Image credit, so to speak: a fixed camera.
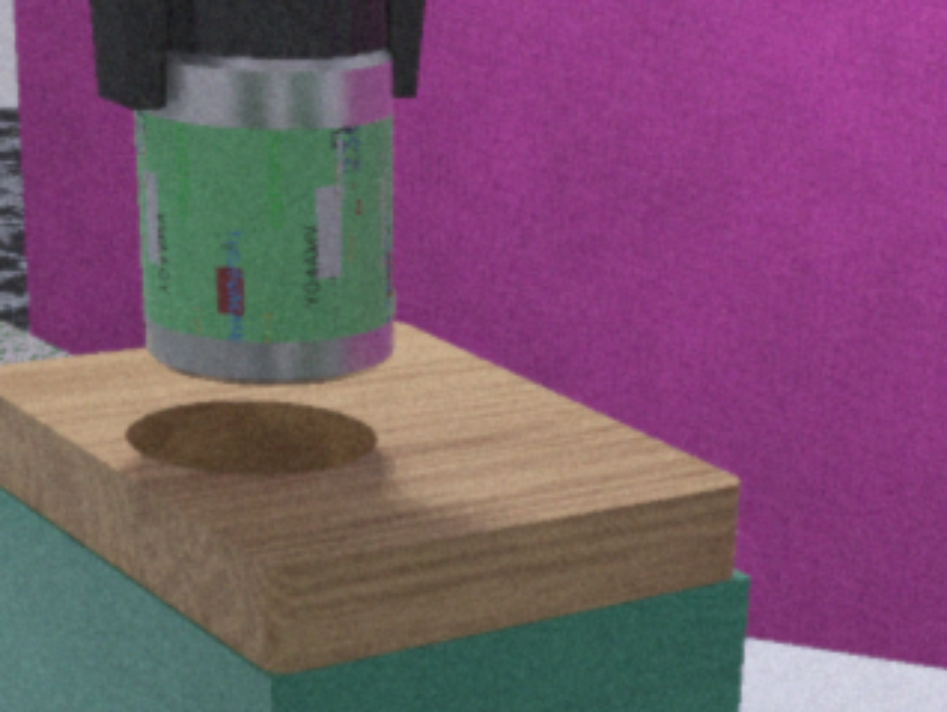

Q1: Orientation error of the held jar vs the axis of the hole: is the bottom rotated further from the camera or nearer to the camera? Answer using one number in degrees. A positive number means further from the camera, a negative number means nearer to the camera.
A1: -1

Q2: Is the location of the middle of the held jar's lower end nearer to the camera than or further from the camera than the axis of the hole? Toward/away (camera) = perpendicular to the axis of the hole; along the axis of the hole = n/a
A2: nearer

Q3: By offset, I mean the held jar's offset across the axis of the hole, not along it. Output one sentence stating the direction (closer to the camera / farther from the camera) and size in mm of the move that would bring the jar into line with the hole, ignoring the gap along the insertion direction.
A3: Move it 6 mm farther from the camera.

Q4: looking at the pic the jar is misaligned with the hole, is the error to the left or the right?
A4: to the right

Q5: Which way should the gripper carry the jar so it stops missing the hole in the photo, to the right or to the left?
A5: It should carry it to the left.
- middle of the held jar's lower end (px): (271, 355)
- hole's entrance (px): (253, 435)
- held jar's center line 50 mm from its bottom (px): (265, 116)
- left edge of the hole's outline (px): (125, 433)
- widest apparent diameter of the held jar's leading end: 226 px
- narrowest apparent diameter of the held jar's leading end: 58 px
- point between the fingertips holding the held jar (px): (262, 97)
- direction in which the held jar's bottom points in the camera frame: [-0.07, 0.92, 0.40]
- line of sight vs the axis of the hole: 72 deg
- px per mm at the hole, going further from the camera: 1.4
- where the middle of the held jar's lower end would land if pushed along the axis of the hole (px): (272, 444)
